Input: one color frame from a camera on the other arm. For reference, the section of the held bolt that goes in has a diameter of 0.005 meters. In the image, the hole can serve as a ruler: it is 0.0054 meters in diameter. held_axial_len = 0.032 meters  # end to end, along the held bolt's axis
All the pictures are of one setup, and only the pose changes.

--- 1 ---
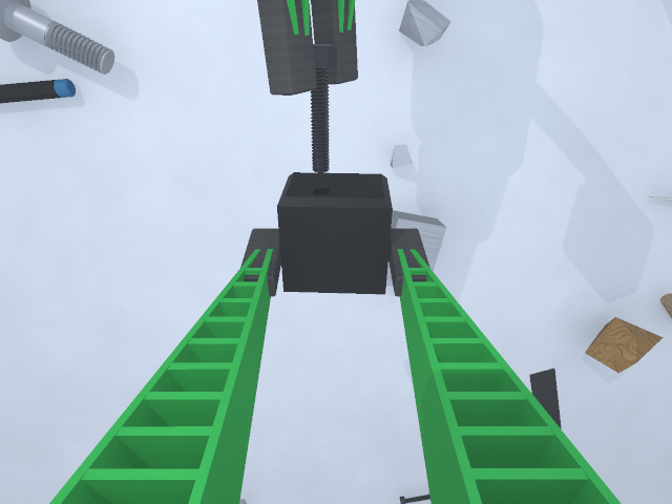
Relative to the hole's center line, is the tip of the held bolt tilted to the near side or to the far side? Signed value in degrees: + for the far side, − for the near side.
0
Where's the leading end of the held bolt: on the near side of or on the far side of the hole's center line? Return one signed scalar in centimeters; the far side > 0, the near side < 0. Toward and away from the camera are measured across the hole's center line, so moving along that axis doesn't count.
0.0
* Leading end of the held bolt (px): x=320, y=169
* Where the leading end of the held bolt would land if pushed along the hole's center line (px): x=321, y=191
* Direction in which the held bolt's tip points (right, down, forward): [0.00, 0.85, 0.52]
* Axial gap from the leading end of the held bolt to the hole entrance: 0.7 cm

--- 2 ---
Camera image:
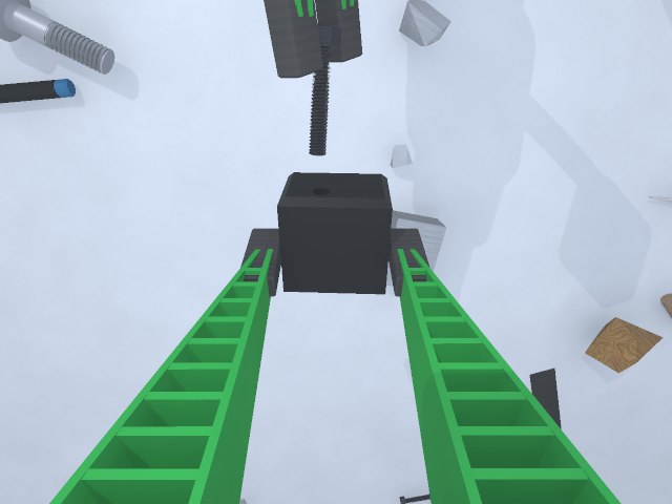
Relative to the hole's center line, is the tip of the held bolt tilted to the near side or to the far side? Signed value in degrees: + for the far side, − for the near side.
-5
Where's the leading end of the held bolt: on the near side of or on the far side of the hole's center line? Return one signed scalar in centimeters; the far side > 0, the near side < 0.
0.1
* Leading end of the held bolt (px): x=317, y=154
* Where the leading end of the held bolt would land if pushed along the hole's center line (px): x=318, y=190
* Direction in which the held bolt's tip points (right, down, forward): [-0.07, 0.90, 0.43]
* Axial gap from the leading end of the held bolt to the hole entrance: 1.1 cm

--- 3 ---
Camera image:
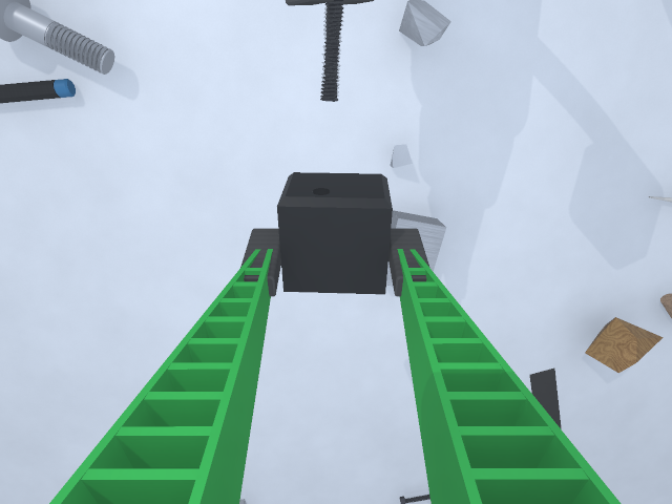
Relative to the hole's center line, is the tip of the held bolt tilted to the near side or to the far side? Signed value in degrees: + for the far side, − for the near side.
-5
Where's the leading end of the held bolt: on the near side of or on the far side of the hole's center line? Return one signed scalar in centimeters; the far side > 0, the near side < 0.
0.2
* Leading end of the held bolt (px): x=329, y=100
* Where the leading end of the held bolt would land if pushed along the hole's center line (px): x=329, y=189
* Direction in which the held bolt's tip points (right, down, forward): [-0.07, 0.90, 0.44]
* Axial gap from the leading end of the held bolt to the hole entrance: 2.5 cm

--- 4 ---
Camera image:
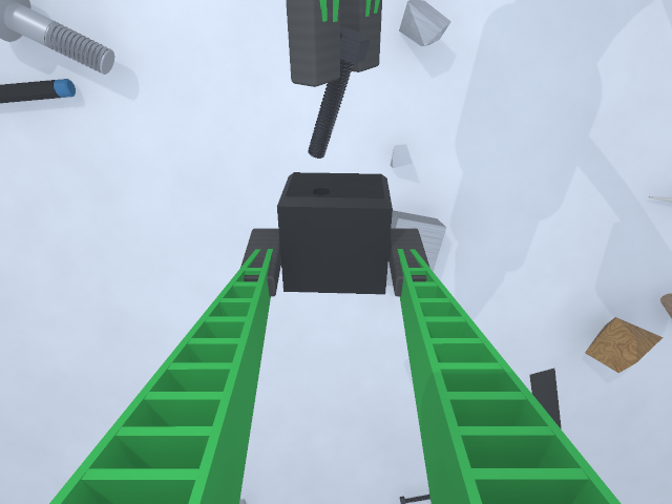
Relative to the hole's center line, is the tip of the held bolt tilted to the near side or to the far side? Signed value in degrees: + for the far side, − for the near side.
13
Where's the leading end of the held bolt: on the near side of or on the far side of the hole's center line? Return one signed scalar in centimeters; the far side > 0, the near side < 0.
-0.1
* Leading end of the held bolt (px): x=316, y=153
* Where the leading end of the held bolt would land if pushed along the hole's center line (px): x=316, y=192
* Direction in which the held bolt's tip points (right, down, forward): [-0.29, 0.69, 0.66]
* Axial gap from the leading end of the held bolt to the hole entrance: 1.2 cm

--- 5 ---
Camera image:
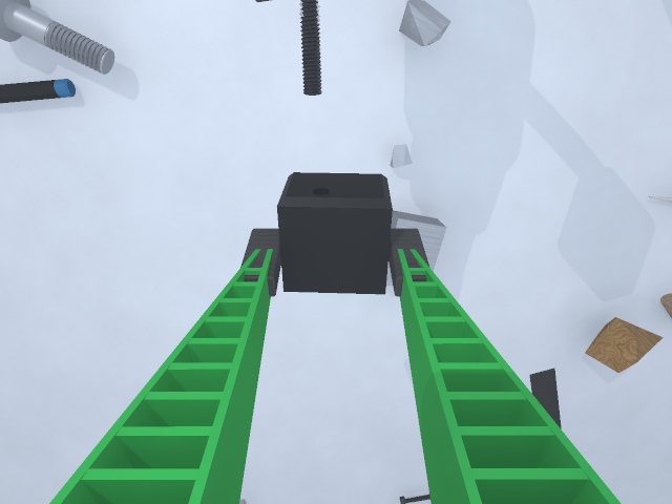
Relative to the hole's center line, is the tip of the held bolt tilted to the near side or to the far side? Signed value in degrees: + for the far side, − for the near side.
2
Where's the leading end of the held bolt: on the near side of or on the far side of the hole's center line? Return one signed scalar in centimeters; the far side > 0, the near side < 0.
0.1
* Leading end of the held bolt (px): x=312, y=93
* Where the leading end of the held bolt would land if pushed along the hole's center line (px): x=315, y=189
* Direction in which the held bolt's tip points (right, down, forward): [0.01, 0.84, 0.55]
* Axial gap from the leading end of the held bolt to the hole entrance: 2.7 cm

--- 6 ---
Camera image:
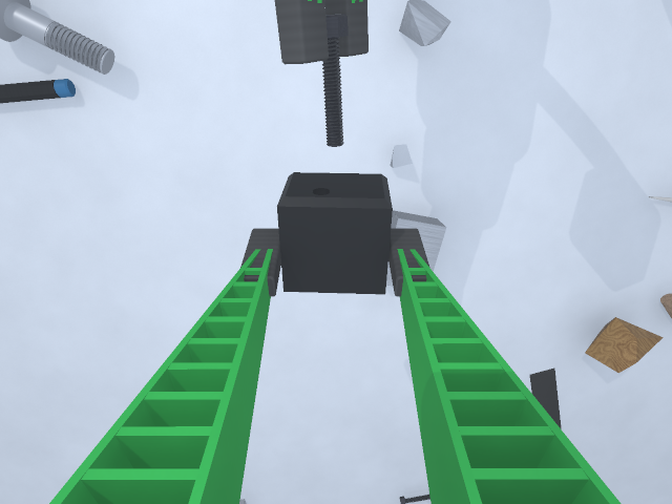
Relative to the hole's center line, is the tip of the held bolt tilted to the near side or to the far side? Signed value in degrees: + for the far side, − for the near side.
0
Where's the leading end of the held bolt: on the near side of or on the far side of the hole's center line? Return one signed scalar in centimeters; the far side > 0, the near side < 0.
0.3
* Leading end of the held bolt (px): x=335, y=144
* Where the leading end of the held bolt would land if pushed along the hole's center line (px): x=335, y=187
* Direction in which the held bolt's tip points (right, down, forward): [0.05, 0.86, 0.51]
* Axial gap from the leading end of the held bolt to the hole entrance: 1.3 cm

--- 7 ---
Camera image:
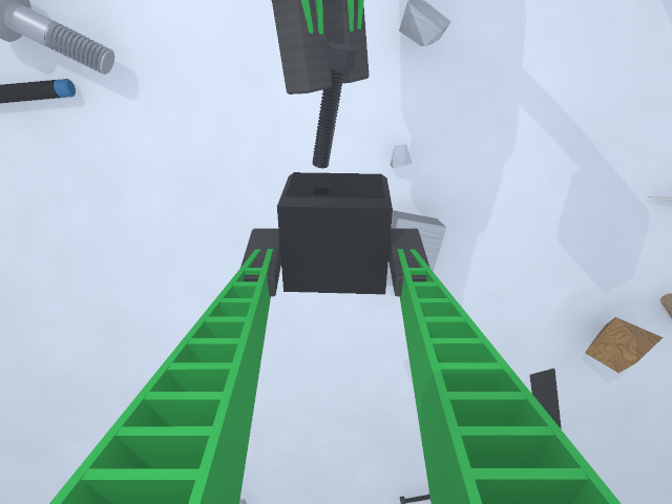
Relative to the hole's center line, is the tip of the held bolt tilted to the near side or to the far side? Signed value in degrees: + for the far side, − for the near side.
7
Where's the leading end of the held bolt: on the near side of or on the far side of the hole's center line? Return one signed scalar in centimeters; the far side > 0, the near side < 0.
0.3
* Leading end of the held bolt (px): x=320, y=164
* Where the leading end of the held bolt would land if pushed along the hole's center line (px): x=320, y=187
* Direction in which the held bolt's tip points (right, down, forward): [-0.17, 0.78, 0.60]
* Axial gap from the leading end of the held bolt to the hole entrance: 0.7 cm

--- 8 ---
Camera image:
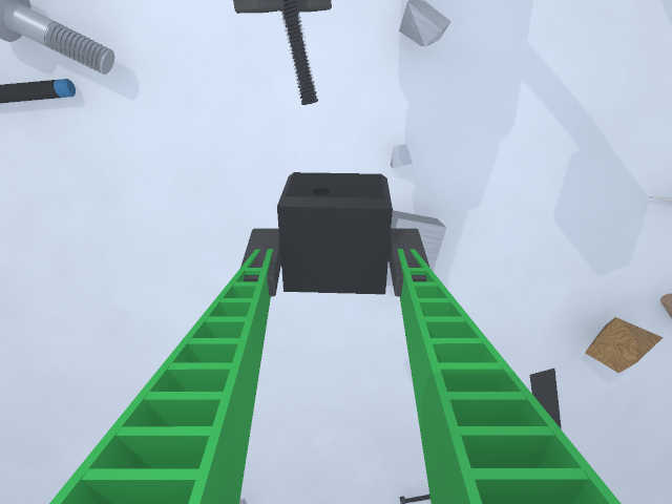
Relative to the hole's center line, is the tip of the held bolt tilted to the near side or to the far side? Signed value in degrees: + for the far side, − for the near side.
-5
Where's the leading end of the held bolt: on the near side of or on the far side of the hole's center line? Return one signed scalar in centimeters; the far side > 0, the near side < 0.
0.5
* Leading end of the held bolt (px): x=310, y=103
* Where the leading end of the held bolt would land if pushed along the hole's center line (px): x=312, y=185
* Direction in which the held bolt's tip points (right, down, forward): [0.20, 0.88, 0.44]
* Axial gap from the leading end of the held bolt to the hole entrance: 2.4 cm
